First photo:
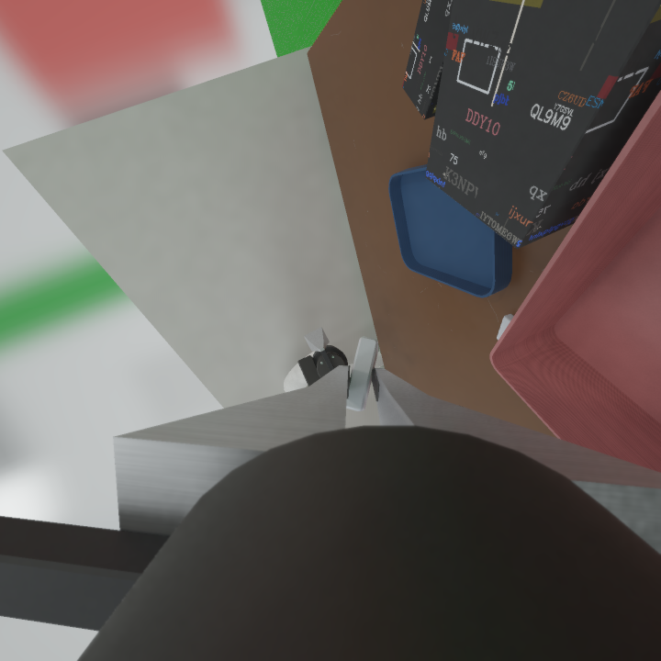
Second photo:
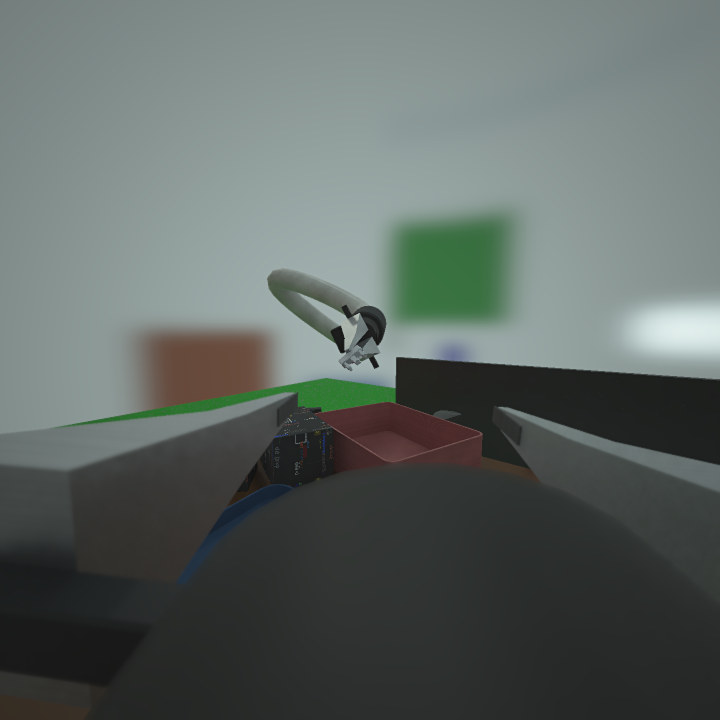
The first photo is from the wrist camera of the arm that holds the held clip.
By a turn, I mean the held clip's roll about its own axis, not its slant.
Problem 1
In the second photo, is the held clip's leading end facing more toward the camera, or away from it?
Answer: toward
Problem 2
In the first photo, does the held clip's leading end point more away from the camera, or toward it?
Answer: away
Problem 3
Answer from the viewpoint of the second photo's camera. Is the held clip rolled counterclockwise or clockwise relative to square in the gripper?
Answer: counterclockwise
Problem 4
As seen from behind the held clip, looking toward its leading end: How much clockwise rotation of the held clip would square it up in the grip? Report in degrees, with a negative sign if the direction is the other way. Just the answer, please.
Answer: -10.8
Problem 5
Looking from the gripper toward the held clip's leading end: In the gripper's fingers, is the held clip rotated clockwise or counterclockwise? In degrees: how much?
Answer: clockwise, 10.8°
